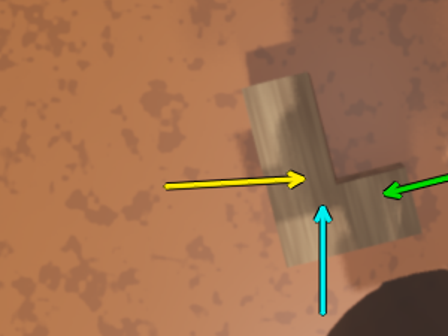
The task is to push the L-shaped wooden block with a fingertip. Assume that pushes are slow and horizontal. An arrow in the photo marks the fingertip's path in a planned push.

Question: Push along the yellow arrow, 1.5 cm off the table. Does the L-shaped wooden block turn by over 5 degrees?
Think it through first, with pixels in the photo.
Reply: The push goes from [166, 186] to [302, 178].
In the photo, it goes mostly right.
The center of mass is at [321, 177].
The push's line passes through the center of mass.
Pushing right, through the center of mass, slides it with almost no turn.
Answer: No
